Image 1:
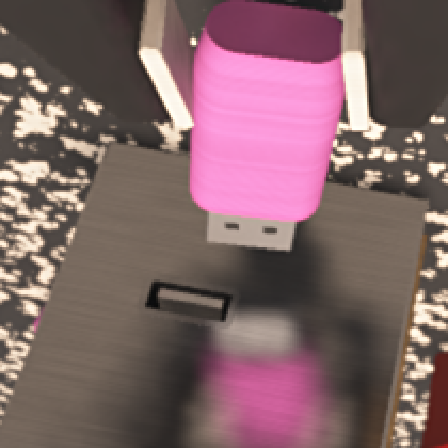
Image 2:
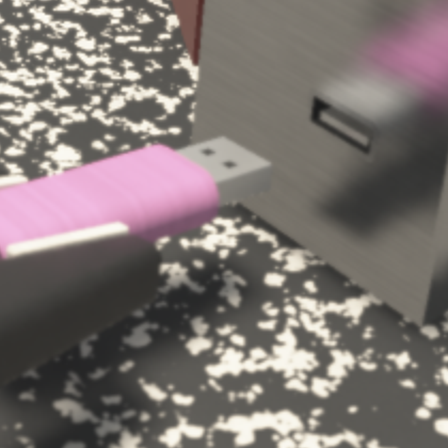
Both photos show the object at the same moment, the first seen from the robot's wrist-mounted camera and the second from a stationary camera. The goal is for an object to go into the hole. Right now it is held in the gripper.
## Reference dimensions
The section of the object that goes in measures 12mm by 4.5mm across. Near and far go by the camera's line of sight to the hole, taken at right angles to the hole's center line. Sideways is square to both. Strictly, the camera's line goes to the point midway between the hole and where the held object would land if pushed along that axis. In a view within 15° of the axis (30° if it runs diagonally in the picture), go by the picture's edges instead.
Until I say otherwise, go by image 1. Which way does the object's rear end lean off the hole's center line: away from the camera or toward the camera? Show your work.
If it were straight, the object would be seen about 31° from end-on
It's seen about 28° from end-on
Its rear end leans 31 - 28 = 3° toward the camera, so its leading end points away from the camera
Answer: toward

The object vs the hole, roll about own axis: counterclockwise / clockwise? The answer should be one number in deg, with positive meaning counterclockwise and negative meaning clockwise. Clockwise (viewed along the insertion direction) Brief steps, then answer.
Across its leading end, its midline runs from (208, 228) to (291, 237)
Matched to the hole, that would run from (209, 223) to (290, 242)
So it's rolled about 8° counterclockwise
Answer: 8

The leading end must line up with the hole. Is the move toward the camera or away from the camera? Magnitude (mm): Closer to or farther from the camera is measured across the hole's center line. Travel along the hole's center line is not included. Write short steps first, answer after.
Image 1: leading end at (250, 232), hole at (188, 301)
Image 2: leading end at (247, 162), hole at (341, 125)
Let g be the gap along the axis, d the offset away from image 1's camera, and s the offset to the right in image 1
s ≈ 9.7 mm
In image 1 it looks 8.2 mm out along the axis: 0.46 g + 0.88 d - 0.06 s = 8.2
In image 2 it looks 15.6 mm out along the axis: 0.73 g + 0.29 d + 0.62 s = 15.6
Solving: g = 11.6 mm, d = 3.9 mm
Answer: toward, 3.9 mm

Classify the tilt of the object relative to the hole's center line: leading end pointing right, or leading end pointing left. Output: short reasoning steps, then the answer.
Leading end at (250, 232)
30 mm back along its center line: (265, 118)
If it were straight, that would be at (244, 107)
The difference has a component of 19.1 px right
At about 8.3 px/mm, that's 19.1 / 8.3 = 2.3 mm
Its rear end leans asin(2.3 / 30) = 4° that way, so its leading end points left
Answer: left

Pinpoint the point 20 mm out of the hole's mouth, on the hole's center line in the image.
(178, 232)

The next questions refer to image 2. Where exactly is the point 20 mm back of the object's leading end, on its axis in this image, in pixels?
(141, 196)

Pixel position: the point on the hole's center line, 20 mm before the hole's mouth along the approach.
(248, 166)

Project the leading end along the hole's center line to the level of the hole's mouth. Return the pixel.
(298, 139)

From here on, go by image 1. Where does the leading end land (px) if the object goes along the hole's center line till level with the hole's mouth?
(251, 271)
